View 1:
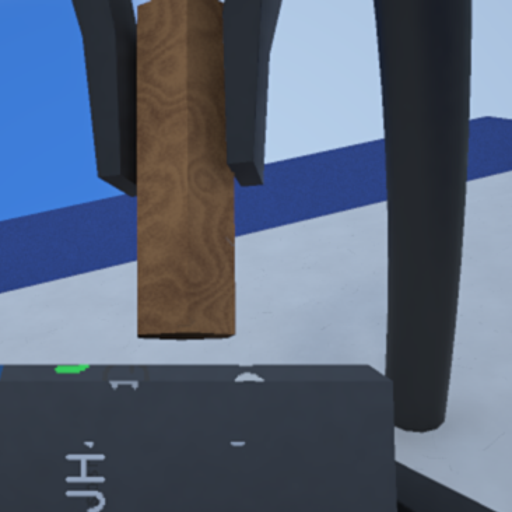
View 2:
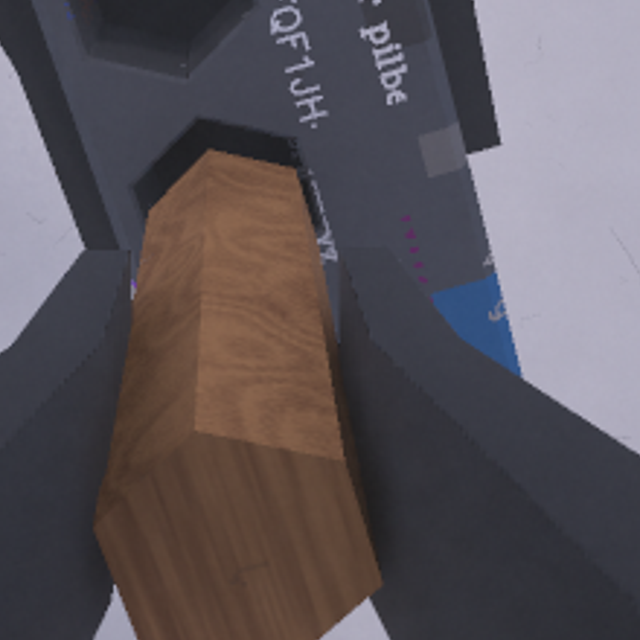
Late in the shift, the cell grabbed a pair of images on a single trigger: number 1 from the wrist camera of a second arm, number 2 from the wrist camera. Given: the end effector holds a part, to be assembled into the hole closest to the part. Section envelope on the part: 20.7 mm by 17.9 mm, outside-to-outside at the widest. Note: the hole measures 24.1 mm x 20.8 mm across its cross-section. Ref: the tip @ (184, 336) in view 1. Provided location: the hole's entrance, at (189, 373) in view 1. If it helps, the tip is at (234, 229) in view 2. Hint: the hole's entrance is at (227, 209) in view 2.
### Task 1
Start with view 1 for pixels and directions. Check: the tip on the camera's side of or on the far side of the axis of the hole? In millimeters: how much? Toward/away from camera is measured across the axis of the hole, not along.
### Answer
Far side, 0.2 mm
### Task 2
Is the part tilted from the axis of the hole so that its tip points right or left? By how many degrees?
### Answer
0°
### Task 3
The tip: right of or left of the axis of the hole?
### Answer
Left
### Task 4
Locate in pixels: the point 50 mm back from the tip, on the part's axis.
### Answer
(183, 83)
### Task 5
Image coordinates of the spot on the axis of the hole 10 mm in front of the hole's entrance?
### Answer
(188, 320)
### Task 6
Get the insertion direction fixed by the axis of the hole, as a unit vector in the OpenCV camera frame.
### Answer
[0.00, 1.00, -0.08]
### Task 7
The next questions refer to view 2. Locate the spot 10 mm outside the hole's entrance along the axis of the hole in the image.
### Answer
(227, 239)
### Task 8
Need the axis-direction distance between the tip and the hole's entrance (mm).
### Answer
6.9 mm
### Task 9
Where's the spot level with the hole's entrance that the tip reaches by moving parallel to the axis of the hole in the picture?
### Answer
(234, 209)
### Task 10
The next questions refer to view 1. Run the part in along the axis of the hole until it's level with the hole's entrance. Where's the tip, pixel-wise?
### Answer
(184, 373)
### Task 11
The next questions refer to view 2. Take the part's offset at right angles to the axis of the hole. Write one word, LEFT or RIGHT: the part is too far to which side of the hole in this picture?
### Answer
RIGHT
